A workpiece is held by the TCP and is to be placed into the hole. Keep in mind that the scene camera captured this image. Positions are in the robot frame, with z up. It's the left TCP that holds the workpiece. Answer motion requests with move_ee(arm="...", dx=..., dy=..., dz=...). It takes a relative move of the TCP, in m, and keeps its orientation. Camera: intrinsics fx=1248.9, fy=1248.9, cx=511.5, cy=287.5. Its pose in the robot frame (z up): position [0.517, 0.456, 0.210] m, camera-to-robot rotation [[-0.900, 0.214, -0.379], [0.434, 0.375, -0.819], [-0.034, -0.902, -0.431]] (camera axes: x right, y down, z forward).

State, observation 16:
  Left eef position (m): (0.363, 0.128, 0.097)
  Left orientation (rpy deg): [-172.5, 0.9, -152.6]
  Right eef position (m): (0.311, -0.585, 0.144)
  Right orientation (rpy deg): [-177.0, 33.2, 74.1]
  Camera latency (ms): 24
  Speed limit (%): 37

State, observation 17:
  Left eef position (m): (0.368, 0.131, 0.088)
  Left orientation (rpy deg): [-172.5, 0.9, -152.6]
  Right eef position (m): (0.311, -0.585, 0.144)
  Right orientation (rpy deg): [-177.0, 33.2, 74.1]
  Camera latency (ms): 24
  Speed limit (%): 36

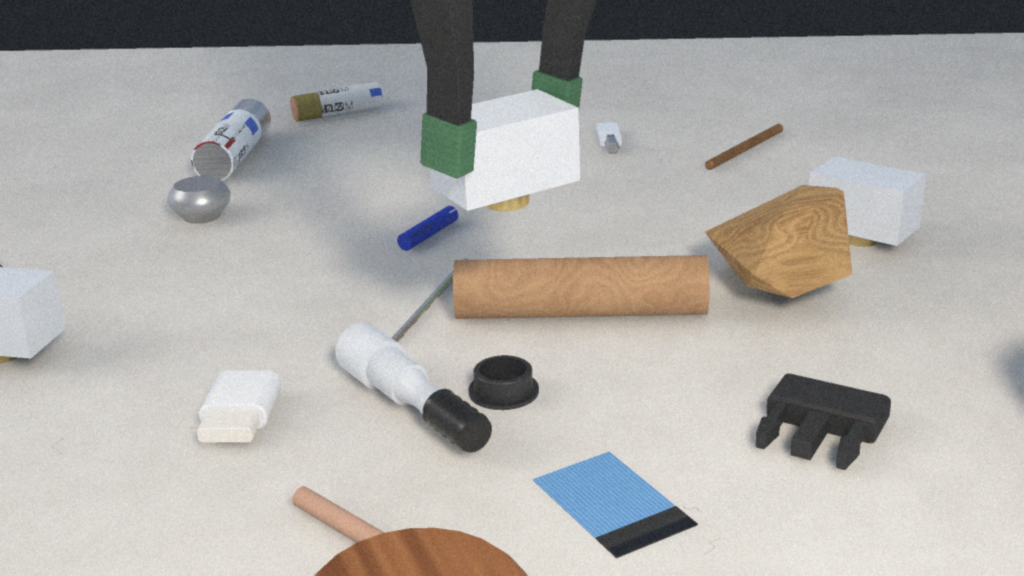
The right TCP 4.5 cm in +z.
move_ee(arm="right", dx=0.000, dy=0.000, dz=0.045)
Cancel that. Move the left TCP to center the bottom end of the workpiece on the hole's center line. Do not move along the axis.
move_ee(arm="left", dx=0.002, dy=-0.004, dz=0.000)
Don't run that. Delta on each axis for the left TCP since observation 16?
(0.005, 0.003, -0.009)
